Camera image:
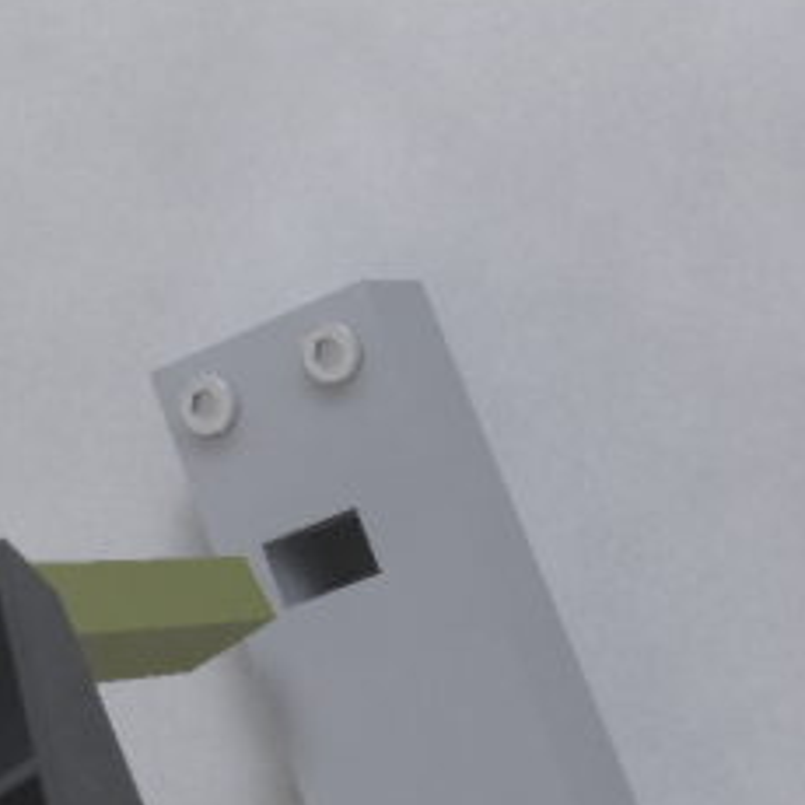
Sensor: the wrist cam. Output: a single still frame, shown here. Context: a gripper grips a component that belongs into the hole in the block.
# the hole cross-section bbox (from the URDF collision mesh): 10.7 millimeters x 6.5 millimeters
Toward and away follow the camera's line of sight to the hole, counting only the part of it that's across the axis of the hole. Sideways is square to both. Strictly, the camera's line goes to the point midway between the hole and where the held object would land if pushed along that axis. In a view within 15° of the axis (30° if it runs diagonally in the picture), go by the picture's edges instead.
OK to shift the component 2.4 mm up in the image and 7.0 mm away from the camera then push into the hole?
No. That move goes the wrong way. Swing the component's tail end 5.3° down in the image and 2.1° toward the camera, pivoting on its tip. Twist it 10.0° clockwise, as seen from its tail end. Move the component 2.4 mm up in the image and 7.0 mm toward the camera. Then guide it straight in.
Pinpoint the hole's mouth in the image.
(320, 558)
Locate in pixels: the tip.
(217, 614)
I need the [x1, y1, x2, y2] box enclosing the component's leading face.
[160, 556, 276, 672]
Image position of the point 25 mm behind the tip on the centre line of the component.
(79, 624)
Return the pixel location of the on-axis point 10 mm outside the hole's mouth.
(280, 568)
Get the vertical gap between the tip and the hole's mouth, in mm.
11.1 mm
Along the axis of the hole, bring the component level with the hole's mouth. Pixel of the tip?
(264, 601)
